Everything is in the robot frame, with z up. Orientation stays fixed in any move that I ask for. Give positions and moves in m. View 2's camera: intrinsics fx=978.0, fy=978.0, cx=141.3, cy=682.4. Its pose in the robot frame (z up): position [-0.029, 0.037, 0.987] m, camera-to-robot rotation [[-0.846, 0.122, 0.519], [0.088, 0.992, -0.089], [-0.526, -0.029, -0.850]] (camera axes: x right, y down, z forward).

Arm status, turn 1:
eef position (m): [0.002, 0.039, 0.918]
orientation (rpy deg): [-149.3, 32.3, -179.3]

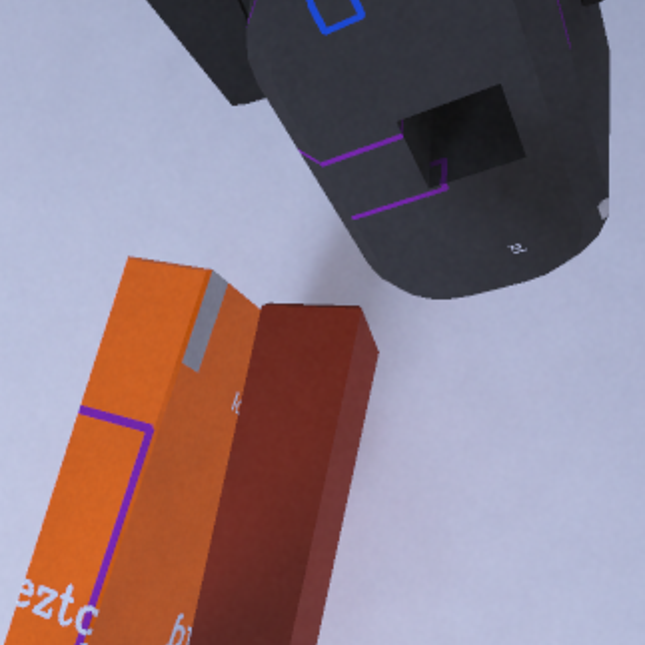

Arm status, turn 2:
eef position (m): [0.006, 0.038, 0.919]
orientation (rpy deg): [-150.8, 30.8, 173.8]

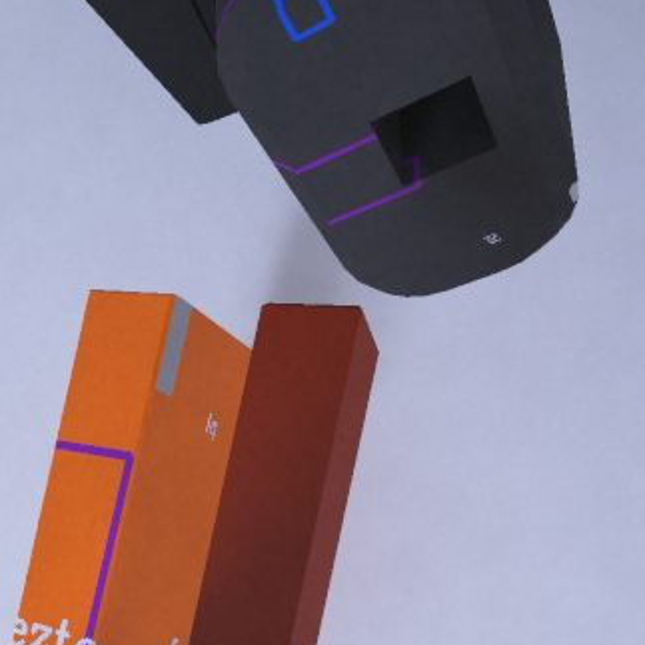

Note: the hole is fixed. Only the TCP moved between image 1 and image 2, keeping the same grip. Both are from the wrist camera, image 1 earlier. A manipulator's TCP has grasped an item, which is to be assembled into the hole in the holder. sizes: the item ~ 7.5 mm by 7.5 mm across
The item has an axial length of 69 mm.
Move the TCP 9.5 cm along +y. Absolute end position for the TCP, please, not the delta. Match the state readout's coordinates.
[0.006, 0.133, 0.919]

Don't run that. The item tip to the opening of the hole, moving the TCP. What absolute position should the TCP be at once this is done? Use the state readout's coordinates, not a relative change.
[-0.002, 0.021, 0.909]
